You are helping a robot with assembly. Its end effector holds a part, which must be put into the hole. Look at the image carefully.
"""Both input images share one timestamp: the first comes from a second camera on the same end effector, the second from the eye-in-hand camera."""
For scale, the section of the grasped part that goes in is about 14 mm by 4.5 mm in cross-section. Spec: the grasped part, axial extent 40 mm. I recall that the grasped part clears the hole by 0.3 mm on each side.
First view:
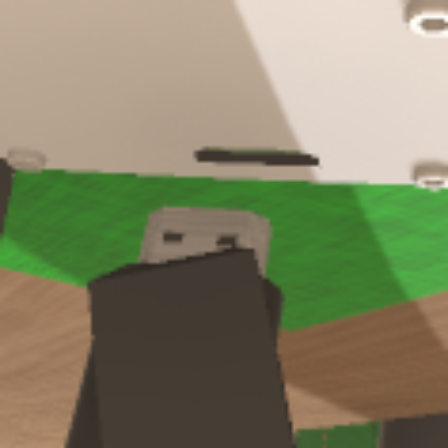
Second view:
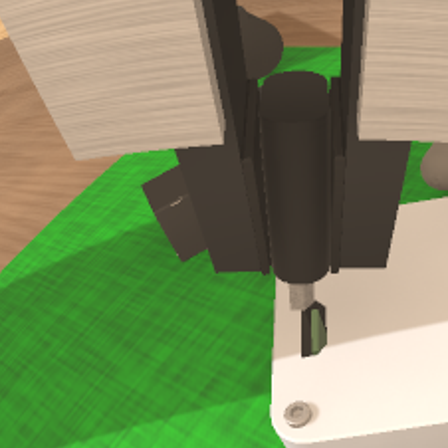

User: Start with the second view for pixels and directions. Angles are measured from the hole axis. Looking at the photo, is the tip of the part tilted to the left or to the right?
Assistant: To the left.
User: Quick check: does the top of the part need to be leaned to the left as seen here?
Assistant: Yes.
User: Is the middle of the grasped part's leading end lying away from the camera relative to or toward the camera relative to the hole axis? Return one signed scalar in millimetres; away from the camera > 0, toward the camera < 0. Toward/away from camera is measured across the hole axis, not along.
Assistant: 4.4
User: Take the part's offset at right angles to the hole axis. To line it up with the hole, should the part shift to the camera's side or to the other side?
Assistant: the camera's side
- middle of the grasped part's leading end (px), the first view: (209, 217)
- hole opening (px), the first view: (255, 156)
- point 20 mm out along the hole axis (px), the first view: (235, 325)
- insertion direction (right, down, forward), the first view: [0.17, -0.88, 0.44]
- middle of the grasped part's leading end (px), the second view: (302, 285)
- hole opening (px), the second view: (313, 327)
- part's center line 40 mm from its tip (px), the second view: (294, 96)
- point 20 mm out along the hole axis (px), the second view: (284, 253)
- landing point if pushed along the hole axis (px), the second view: (312, 310)
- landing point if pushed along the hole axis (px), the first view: (217, 156)
